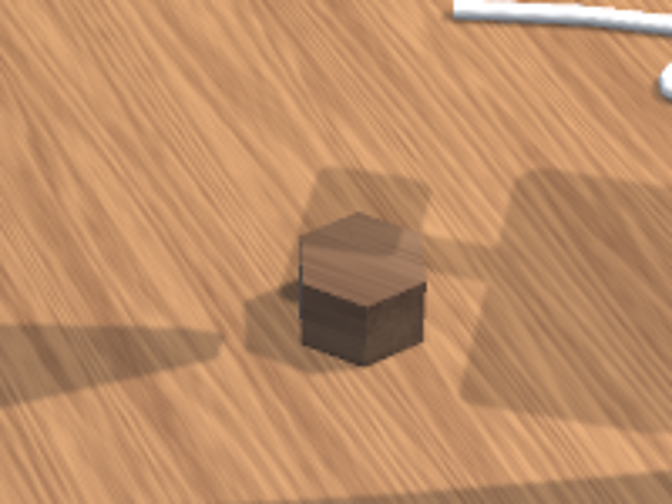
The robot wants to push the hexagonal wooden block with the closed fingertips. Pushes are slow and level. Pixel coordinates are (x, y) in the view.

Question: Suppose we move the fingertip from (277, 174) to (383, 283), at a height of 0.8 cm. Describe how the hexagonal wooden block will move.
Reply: It slides, and turns clockwise by about 35° (seen from above).
